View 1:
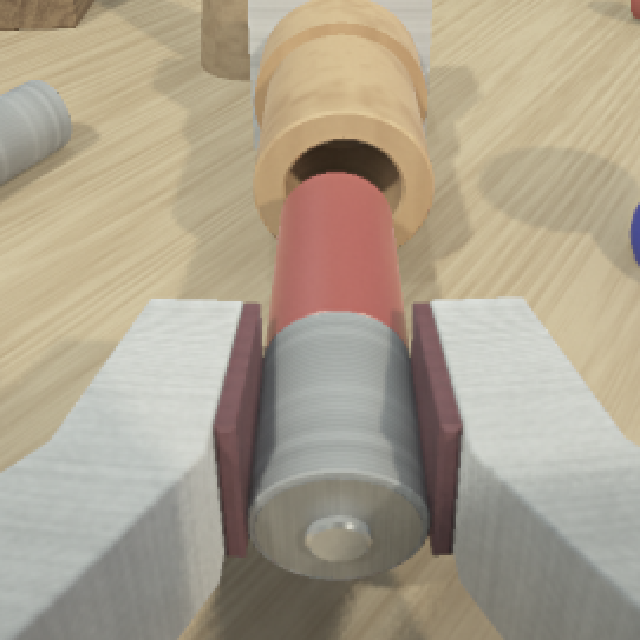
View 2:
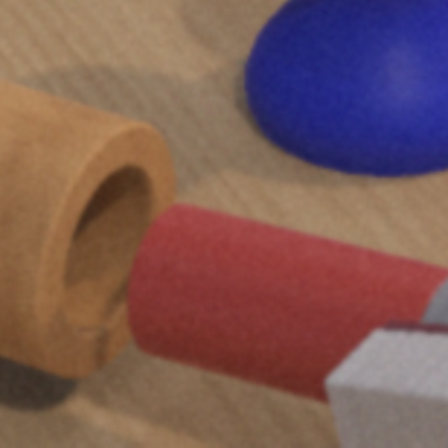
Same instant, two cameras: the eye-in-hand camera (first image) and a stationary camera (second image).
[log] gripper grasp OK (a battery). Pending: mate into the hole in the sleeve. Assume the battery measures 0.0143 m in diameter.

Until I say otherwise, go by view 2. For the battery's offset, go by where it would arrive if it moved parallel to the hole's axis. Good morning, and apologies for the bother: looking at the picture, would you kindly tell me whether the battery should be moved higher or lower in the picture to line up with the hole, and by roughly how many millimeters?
Higher, by 0.8 mm
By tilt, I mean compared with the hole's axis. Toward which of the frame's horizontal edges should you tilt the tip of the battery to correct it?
Toward the top edge
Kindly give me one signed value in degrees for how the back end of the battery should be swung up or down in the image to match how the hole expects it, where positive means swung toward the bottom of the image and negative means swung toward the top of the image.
+3°
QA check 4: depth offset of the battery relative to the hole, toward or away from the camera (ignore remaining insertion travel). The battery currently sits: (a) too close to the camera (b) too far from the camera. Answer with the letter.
a
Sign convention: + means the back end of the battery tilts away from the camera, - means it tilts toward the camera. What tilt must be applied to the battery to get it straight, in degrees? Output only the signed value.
+3
